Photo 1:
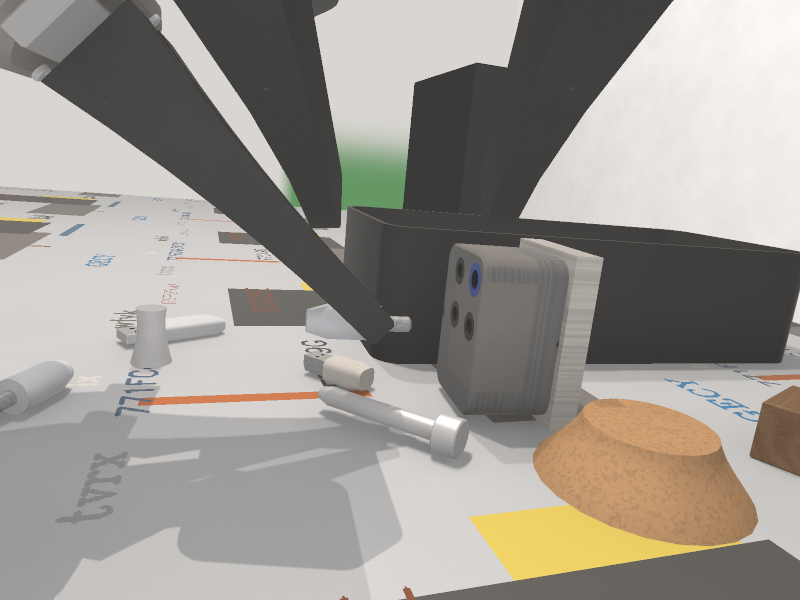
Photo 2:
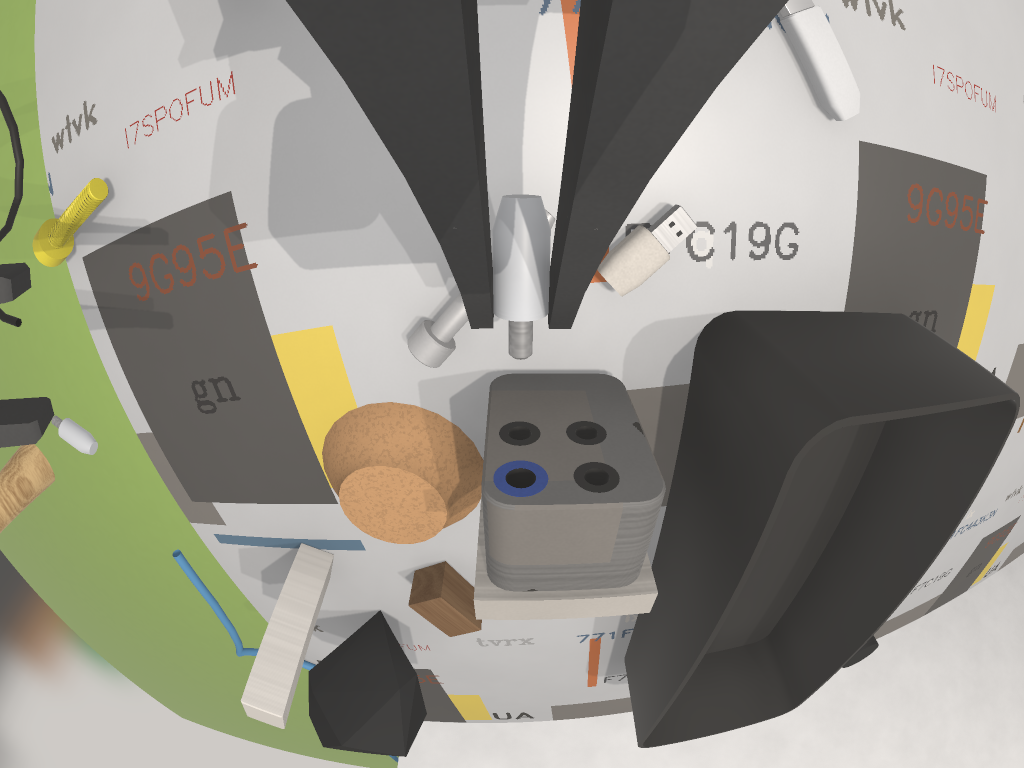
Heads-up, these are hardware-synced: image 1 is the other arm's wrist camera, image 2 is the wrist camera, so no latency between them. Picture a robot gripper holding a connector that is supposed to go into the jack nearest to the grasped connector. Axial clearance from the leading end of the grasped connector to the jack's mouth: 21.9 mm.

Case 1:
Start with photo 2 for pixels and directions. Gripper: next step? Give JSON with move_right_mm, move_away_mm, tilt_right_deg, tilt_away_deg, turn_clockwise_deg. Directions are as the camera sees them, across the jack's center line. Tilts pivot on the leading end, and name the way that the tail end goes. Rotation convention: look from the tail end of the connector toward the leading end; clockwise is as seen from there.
{"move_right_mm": 0.0, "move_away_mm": 0.0, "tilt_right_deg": 0, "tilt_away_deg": 0, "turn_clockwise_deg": 0}
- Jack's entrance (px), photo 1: [468, 326]
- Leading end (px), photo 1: [410, 324]
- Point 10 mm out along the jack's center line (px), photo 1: [442, 325]
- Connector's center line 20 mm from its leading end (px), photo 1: [354, 322]
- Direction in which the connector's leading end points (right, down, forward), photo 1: [0.97, 0.05, 0.22]
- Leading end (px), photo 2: [520, 356]
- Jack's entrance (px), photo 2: [519, 433]
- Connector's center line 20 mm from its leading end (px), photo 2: [521, 272]
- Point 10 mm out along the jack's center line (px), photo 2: [520, 400]
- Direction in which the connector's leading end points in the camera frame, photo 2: [0.00, 0.87, 0.50]
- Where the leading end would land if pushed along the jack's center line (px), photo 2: [519, 433]
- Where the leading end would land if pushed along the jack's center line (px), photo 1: [468, 326]
